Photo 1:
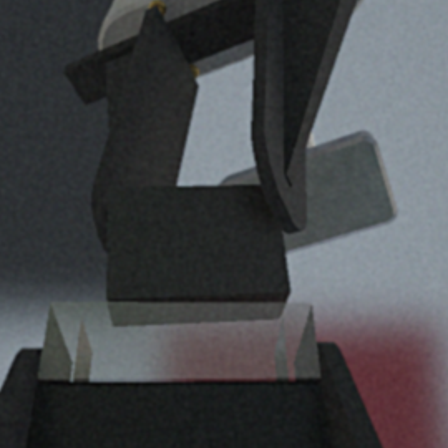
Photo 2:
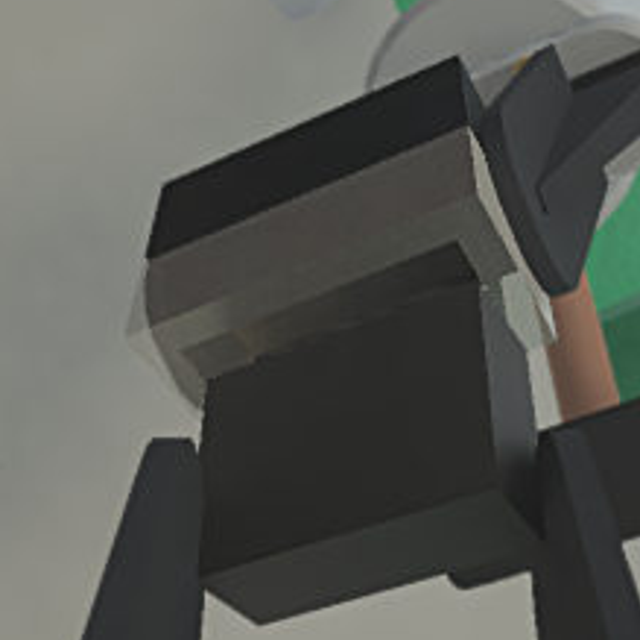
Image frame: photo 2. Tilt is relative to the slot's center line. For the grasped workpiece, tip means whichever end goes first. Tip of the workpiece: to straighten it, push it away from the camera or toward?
Away
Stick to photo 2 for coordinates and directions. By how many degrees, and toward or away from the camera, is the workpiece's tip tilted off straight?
8 degrees, toward the camera.
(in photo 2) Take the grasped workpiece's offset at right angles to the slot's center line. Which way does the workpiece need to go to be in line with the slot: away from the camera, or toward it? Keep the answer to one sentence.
It needs to go away from the camera.
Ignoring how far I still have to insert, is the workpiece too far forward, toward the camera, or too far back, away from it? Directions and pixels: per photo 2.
It's too far forward.
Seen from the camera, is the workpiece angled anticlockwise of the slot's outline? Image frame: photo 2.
Yes
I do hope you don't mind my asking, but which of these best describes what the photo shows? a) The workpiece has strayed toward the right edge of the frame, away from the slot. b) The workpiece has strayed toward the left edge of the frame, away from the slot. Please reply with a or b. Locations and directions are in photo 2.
a
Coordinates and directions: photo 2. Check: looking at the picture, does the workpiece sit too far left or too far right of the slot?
Too far right
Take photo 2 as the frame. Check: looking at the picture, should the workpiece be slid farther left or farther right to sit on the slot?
Farther left
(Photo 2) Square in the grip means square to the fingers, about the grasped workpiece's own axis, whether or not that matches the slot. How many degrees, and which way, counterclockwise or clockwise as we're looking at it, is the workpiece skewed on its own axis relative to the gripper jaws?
29 degrees counterclockwise
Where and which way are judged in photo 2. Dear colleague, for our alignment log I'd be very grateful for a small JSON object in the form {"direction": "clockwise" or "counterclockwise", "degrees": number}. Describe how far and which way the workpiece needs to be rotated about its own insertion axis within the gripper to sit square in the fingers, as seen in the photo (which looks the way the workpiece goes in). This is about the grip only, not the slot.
{"direction": "clockwise", "degrees": 29}
